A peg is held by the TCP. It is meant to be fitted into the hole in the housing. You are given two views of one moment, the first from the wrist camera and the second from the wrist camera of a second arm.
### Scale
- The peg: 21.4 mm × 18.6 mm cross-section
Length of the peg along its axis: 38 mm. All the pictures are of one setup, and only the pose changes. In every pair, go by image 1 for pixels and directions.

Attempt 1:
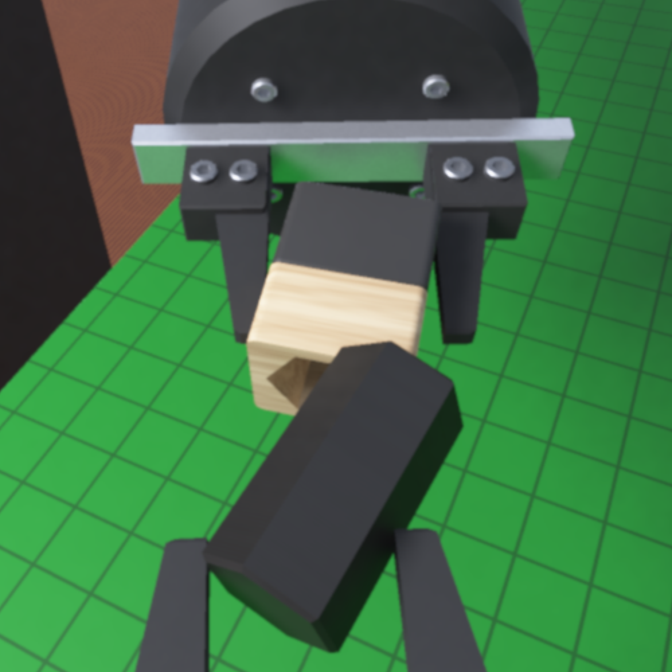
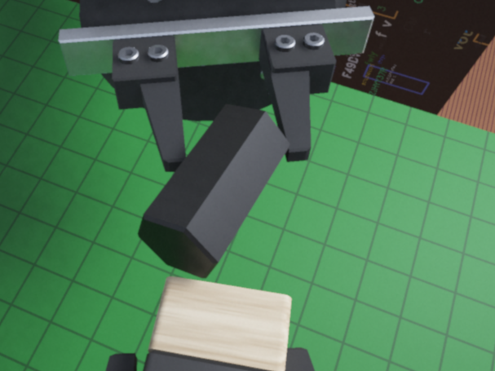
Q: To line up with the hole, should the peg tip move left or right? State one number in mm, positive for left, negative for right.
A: 11.6

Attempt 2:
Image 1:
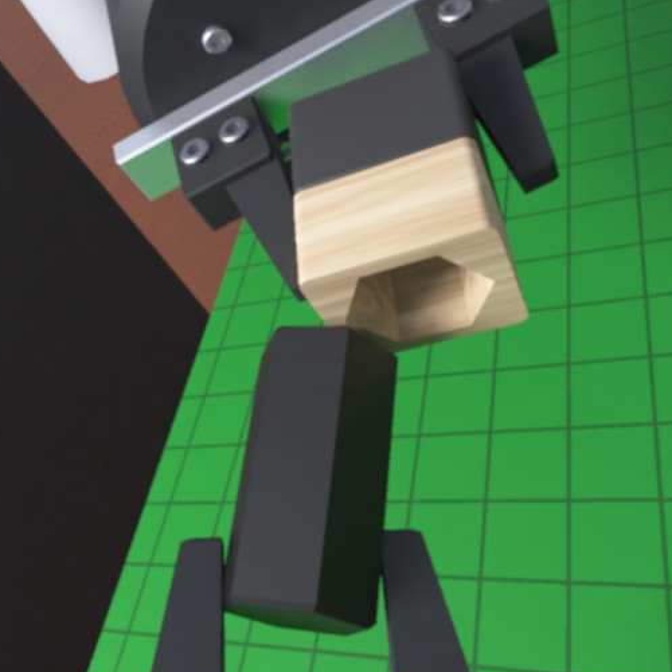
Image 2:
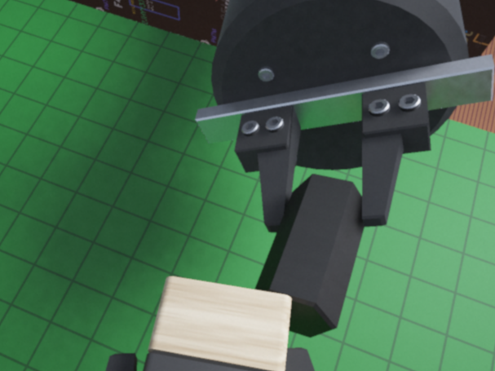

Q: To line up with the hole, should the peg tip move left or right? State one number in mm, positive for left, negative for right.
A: -13.8

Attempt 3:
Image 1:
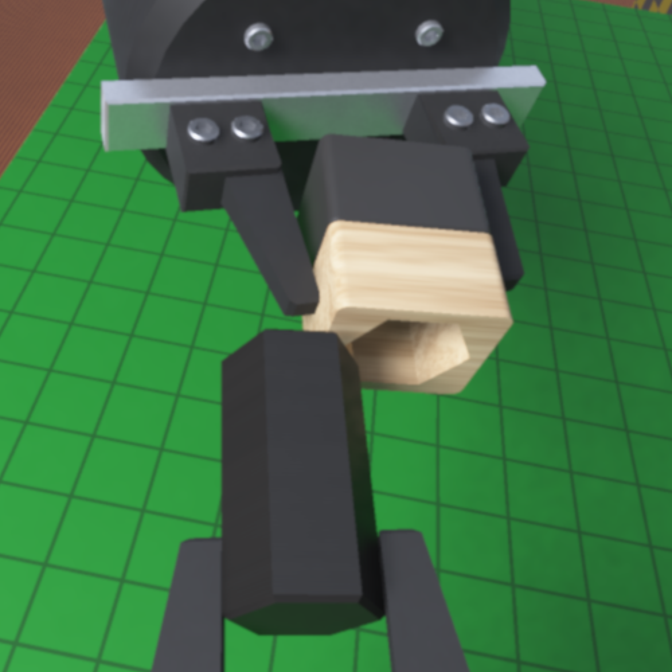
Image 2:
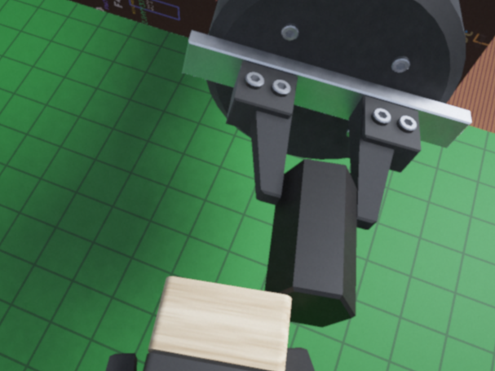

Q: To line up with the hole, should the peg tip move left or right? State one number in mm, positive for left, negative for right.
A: -17.8

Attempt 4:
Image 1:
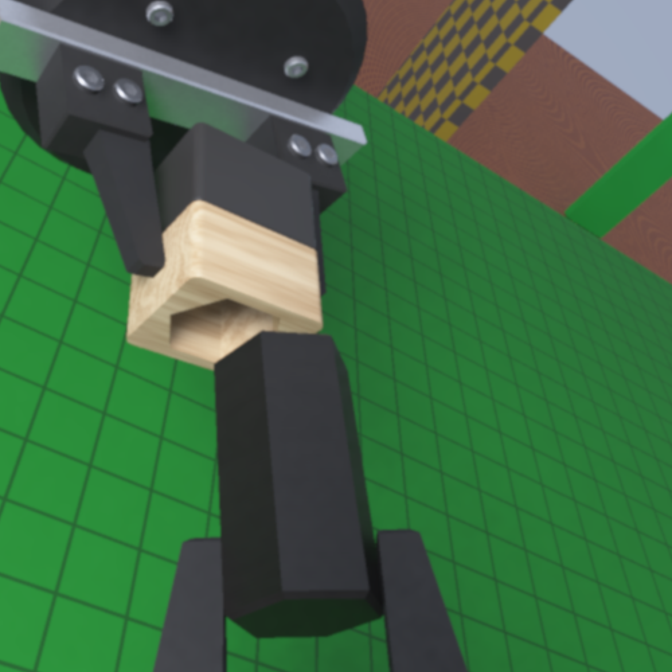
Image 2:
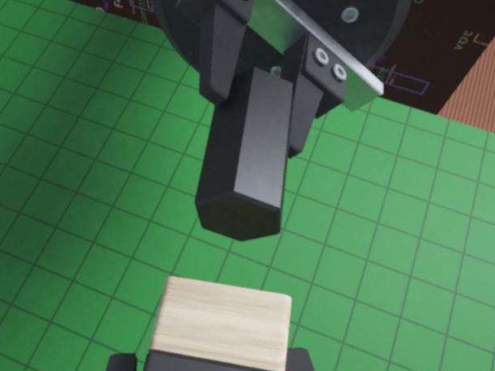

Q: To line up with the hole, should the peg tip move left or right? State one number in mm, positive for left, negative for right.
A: 9.5
